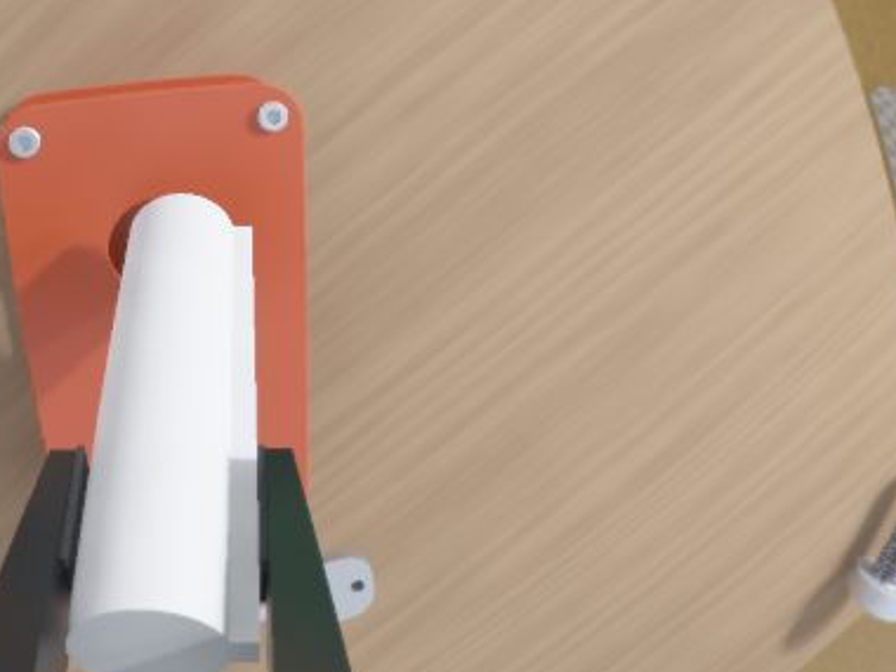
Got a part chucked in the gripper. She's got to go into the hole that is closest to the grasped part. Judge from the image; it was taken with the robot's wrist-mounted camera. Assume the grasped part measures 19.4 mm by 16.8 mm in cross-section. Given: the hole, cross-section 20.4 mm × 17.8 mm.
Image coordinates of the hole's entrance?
(159, 249)
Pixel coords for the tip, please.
(182, 238)
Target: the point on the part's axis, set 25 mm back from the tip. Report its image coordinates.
(173, 336)
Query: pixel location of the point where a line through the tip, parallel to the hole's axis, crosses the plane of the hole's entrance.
(176, 224)
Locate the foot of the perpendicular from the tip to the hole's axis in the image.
(164, 264)
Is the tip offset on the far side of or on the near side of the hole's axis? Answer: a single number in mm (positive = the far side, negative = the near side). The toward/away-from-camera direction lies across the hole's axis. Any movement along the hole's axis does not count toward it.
-3.2
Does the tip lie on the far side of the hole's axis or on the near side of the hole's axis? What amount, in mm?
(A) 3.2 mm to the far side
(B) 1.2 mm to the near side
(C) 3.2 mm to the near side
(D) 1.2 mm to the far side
C
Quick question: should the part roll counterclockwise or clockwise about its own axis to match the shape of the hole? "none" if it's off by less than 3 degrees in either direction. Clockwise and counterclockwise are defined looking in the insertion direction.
none
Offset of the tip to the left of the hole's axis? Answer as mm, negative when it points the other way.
-4.1
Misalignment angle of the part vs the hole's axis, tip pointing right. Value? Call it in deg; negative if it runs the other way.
14
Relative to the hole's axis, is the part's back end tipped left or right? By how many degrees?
14 degrees left
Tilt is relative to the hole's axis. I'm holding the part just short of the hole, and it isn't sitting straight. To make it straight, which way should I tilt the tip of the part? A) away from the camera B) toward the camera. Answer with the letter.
A
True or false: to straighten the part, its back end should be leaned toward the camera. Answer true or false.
true
